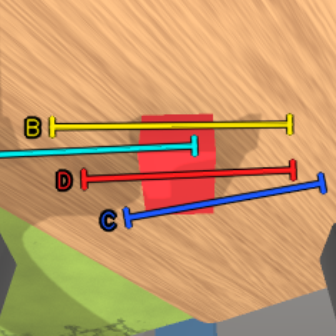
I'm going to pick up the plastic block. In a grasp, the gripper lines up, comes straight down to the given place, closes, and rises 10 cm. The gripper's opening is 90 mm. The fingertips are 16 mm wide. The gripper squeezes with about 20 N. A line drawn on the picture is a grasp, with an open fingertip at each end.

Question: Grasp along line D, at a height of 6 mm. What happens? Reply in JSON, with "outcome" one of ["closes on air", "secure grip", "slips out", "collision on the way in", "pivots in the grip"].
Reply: {"outcome": "secure grip"}
